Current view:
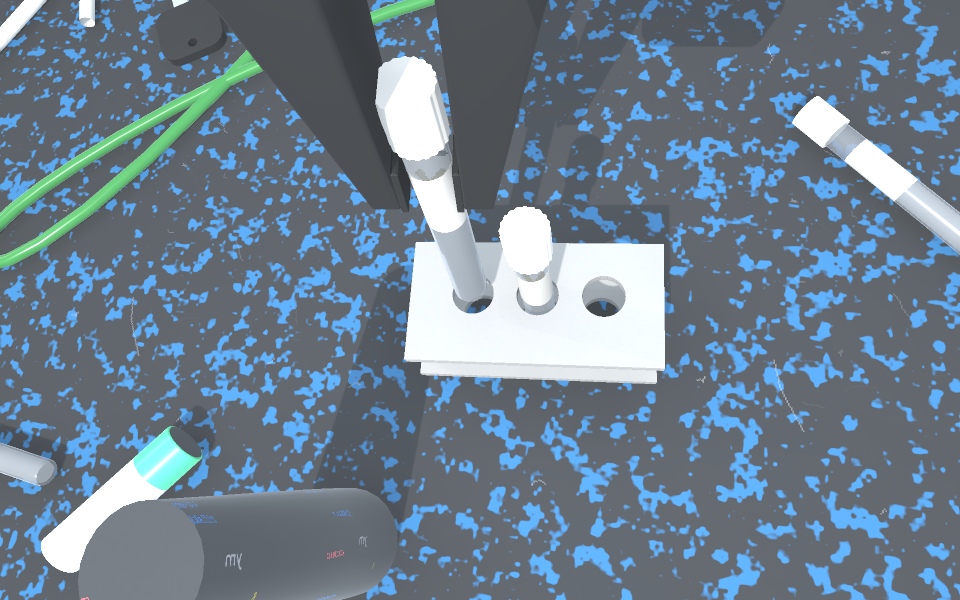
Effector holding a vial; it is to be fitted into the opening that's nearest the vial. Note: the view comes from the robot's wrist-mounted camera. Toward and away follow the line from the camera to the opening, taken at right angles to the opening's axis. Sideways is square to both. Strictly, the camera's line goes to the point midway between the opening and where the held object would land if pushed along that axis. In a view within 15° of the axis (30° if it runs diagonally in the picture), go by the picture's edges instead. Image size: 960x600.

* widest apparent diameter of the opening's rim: 42 px
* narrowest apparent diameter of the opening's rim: 39 px
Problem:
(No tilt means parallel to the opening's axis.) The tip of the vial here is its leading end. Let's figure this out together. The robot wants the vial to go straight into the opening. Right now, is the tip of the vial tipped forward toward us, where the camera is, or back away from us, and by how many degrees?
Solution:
Forward toward us, 4.1 degrees.
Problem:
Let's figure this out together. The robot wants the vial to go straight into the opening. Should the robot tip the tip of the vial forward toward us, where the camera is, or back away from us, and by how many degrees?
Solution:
Back away from us, 4.1 degrees.
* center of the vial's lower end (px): (471, 288)
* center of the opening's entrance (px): (473, 293)
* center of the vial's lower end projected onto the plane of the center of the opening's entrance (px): (475, 296)
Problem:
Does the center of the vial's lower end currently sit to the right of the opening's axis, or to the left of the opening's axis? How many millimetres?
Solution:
0.3 mm right
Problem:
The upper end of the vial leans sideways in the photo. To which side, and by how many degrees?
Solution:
Right, 3.1°
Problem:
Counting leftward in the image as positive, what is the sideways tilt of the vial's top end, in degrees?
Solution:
-3.1°
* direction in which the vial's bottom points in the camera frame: [0.12, 0.37, 0.92]
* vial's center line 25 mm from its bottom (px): (456, 244)
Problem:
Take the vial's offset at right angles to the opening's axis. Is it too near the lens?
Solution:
Yes
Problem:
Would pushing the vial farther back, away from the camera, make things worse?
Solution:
No
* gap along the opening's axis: 6.8 mm
